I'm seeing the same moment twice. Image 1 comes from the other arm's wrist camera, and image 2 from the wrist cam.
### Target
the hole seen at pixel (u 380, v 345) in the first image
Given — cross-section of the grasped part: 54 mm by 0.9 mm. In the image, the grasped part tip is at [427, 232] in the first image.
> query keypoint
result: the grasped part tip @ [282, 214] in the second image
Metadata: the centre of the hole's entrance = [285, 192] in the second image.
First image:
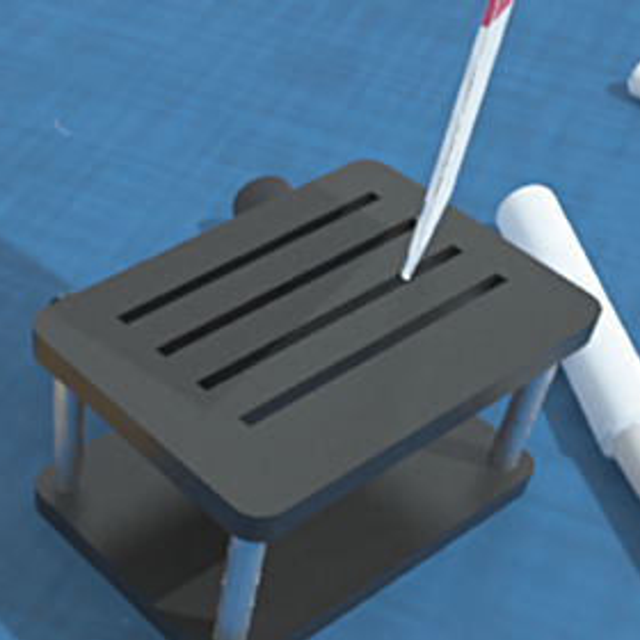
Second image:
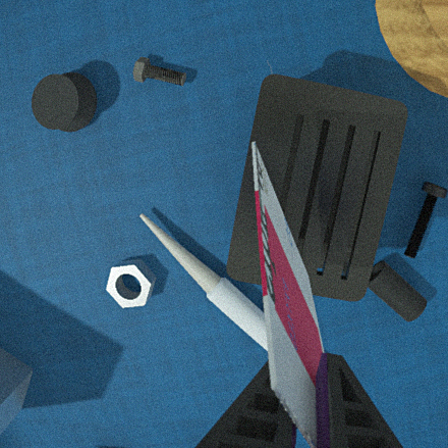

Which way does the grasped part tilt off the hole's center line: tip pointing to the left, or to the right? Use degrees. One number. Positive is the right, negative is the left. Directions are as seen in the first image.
-2

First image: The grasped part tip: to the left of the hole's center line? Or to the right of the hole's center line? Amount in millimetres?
2.3 mm right

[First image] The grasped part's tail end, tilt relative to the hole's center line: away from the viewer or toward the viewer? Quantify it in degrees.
21 degrees away

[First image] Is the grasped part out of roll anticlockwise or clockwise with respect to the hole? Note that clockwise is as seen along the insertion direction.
Anticlockwise

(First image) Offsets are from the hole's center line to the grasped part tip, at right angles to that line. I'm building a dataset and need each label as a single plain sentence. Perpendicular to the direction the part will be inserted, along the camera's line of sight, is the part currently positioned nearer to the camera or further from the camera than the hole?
It is positioned further from the camera.

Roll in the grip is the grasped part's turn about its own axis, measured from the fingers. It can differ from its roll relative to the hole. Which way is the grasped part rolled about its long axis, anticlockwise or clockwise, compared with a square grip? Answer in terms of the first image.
Anticlockwise

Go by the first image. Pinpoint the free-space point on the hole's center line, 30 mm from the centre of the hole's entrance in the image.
[428, 166]

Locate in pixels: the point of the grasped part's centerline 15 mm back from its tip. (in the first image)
[463, 121]

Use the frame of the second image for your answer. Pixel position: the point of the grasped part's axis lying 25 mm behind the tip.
[290, 263]

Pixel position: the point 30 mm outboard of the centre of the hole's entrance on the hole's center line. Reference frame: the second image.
[283, 209]

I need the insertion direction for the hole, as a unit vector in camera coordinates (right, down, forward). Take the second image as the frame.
[-0.04, -0.14, 0.99]

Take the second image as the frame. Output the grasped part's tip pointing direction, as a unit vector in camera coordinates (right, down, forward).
[-0.14, -0.47, 0.87]

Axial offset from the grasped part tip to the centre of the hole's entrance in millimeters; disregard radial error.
17.8 mm

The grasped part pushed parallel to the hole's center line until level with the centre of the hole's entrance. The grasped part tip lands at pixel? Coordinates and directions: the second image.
[283, 204]

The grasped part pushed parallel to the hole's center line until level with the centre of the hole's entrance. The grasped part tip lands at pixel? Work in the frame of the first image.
[399, 333]

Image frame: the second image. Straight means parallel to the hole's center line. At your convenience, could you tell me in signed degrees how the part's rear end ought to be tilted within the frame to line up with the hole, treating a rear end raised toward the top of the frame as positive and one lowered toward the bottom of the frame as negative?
+21°

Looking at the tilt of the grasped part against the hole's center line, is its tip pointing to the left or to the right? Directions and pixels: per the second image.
Left
